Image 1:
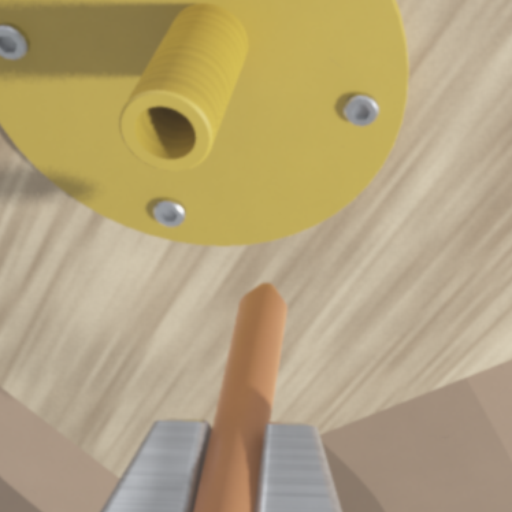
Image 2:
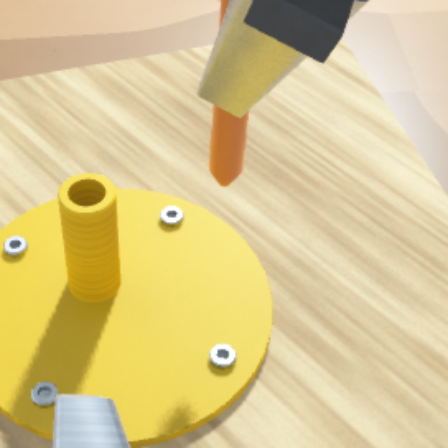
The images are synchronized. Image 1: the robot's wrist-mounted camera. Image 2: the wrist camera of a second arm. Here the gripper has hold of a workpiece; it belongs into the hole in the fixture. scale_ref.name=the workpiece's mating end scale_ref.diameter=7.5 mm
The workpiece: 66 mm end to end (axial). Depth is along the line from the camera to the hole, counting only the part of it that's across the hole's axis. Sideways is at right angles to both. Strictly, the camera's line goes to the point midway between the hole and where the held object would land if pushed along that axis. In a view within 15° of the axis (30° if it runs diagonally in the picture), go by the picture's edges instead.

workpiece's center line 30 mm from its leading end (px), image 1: (239, 438)
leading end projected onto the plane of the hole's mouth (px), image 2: (224, 182)
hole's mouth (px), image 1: (165, 133)
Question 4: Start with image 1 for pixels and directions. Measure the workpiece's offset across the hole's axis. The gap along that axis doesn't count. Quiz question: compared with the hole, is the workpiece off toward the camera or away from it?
Away from it
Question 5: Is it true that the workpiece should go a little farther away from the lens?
No
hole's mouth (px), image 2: (86, 192)
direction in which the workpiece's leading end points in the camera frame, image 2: [0.02, 0.70, 0.72]
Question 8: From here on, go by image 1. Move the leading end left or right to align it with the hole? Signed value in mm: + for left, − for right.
21.0
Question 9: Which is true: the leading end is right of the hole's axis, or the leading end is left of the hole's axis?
right
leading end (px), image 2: (224, 182)
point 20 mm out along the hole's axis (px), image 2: (80, 124)
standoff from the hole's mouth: 0.2 mm
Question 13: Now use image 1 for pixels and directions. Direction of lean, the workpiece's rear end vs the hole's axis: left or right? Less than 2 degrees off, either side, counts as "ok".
ok
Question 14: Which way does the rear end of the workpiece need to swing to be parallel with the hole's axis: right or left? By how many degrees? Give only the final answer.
left, 1 degree
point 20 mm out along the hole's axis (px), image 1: (125, 216)
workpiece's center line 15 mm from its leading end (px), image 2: (229, 130)
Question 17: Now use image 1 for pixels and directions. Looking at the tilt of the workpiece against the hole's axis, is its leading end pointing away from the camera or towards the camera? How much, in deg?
0 degrees
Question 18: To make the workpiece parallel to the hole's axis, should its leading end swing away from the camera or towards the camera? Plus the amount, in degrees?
0 degrees
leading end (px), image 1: (266, 288)
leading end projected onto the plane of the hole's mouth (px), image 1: (266, 288)
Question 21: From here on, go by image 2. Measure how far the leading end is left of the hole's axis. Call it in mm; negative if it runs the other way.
-30.3
